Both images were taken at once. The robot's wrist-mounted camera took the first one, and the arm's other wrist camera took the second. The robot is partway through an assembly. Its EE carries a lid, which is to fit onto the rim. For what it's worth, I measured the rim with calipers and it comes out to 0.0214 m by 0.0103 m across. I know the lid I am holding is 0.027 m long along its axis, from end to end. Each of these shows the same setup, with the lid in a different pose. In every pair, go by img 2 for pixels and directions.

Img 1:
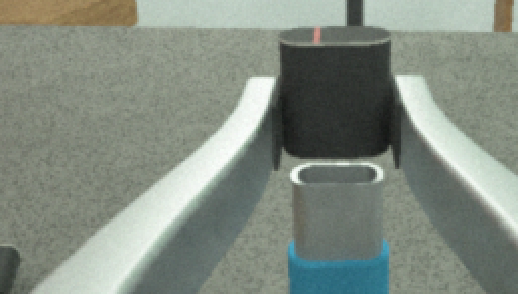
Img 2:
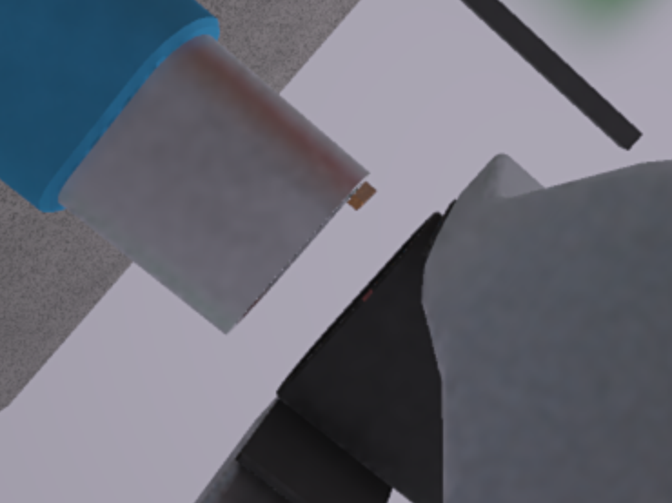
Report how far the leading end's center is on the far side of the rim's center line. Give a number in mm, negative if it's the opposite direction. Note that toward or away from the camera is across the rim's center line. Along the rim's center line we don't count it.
0
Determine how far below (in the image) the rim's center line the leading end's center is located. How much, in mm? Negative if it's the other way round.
0
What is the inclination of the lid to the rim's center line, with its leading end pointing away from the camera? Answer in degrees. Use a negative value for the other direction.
0.0
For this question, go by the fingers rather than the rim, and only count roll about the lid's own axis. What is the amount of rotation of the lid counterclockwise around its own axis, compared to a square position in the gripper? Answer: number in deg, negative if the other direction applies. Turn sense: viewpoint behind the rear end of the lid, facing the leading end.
0.0
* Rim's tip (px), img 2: (298, 254)
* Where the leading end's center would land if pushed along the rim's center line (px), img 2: (298, 254)

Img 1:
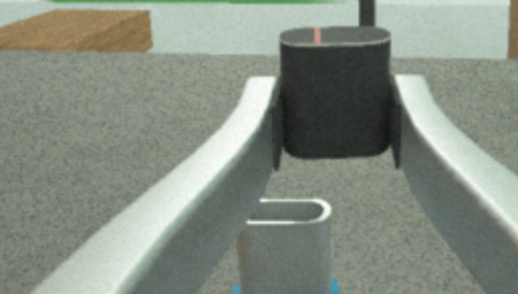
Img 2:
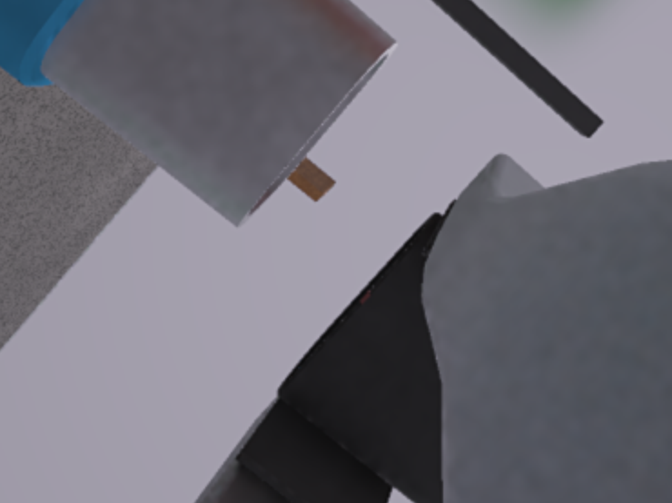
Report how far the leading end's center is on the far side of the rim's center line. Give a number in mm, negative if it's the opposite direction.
+10
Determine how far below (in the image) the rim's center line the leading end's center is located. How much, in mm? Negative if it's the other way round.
+10
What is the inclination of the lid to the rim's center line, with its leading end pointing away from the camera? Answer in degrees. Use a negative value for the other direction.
+2.2
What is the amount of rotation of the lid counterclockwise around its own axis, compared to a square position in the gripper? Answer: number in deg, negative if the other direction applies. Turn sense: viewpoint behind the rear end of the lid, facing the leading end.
+2.5
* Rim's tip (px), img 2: (318, 135)
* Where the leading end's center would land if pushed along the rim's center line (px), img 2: (253, 219)
